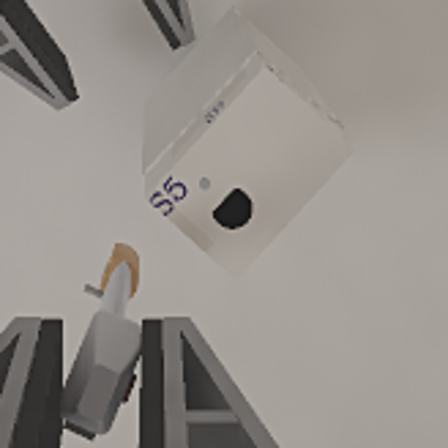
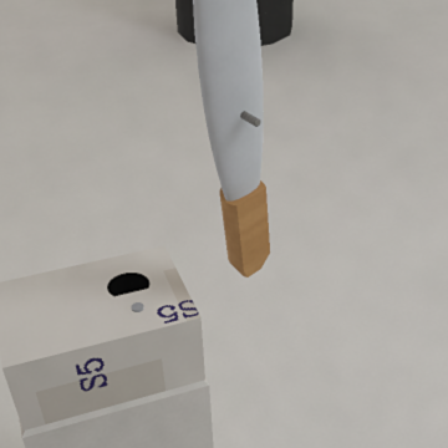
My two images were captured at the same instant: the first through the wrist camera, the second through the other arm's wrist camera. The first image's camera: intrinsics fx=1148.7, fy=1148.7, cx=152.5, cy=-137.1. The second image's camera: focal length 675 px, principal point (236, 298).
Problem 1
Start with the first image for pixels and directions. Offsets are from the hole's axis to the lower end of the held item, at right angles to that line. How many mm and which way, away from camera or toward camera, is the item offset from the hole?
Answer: 6.1 mm away from the camera.
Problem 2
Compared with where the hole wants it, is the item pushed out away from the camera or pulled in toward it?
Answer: Pushed out
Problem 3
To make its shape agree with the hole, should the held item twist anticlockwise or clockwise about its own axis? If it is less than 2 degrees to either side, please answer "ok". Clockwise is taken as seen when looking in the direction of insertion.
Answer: clockwise
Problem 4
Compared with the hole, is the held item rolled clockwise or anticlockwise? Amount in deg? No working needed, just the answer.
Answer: 19.3 degrees anticlockwise
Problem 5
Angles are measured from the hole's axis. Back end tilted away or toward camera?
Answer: toward
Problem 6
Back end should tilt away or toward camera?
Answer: away
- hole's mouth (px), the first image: (232, 208)
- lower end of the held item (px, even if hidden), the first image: (120, 260)
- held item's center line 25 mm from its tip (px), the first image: (114, 294)
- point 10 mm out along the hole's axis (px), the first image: (236, 227)
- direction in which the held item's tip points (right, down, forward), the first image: [0.00, 0.15, 0.99]
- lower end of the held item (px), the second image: (250, 270)
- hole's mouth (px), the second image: (128, 285)
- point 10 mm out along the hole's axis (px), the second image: (120, 235)
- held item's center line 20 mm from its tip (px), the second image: (240, 166)
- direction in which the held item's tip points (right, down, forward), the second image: [0.08, 0.68, 0.73]
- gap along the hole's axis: 4.4 mm
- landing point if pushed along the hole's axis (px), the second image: (250, 291)
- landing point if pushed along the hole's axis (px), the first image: (120, 251)
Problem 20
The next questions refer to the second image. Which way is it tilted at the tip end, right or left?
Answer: right
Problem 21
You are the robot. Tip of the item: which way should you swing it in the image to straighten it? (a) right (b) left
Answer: b
